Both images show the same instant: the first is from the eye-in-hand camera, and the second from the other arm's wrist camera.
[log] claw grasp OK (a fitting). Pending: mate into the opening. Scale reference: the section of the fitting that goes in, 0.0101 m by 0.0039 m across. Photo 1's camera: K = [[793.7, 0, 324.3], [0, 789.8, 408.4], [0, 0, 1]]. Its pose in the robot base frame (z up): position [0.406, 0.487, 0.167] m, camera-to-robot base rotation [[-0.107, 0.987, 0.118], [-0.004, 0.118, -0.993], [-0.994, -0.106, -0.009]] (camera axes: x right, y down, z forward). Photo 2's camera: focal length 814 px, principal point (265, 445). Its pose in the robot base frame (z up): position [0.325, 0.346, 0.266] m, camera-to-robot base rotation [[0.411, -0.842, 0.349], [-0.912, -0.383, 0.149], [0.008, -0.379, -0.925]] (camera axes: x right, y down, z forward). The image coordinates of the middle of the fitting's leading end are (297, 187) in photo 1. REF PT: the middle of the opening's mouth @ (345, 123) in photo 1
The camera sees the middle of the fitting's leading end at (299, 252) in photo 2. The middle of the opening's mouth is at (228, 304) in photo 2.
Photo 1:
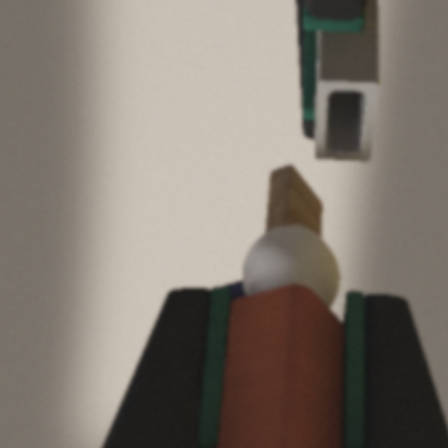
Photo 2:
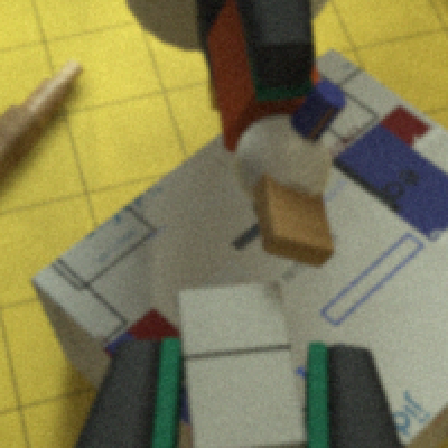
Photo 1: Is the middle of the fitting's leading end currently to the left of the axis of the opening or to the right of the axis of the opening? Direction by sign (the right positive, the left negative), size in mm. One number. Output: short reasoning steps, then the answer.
Tip at (297, 187), opening at (345, 123)
Gap along the axis ≈ 2.7 mm
Pushed straight in, it lands at (297, 173)
Its miss has a component of 46.1 px to the left
Scale that way ≈ 7.05 px/mm
Offset = 46.1 / 7.05 = 6.5 mm
Answer: -6.5
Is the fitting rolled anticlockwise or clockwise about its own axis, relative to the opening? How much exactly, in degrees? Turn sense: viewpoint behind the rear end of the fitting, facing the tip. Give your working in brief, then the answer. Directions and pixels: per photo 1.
Across its tip, its midline runs from (286, 191) to (308, 183)
Matched to the opening, that would run from (284, 187) to (309, 188)
So it's rolled about 30° anticlockwise
Answer: Anticlockwise, 30 degrees
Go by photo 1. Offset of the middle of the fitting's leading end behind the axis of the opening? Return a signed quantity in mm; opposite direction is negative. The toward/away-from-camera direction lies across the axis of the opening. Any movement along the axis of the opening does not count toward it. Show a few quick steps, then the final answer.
Photo 1: tip at (297, 187), opening at (345, 123)
Photo 2: tip at (299, 252), opening at (228, 304)
Let g be the gap along the axis, d the offset away from photo 1's camera, and s the offset to the right in photo 1
s ≈ -6.5 mm
In photo 1 it looks 8.9 mm out along the axis: 0.71 g + 0.71 d + 0.03 s = 8.9
In photo 2 it looks 10.6 mm across the axis (right is positive): 1.0 d - 0.07 s = 10.6
Solving: g = 2.7 mm, d = 10.1 mm
Answer: 10.1
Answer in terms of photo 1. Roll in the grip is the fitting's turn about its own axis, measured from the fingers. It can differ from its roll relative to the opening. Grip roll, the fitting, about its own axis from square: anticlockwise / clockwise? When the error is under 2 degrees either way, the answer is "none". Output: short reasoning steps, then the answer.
Across its tip, its midline runs from (286, 191) to (308, 183)
Square in the fingers, that would run from (284, 187) to (309, 188)
So it's rolled about 30° anticlockwise
Answer: Anticlockwise
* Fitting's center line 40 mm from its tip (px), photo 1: (281, 438)
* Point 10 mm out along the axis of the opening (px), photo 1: (344, 180)
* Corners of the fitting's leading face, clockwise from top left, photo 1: (269, 171), (291, 163), (323, 203), (302, 210)
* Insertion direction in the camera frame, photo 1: [0.02, -0.90, 0.43]
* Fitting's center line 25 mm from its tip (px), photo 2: (274, 120)
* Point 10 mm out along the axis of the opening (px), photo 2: (221, 248)
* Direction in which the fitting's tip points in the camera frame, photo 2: [0.14, 0.89, -0.43]
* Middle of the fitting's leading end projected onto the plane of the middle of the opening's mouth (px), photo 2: (302, 267)
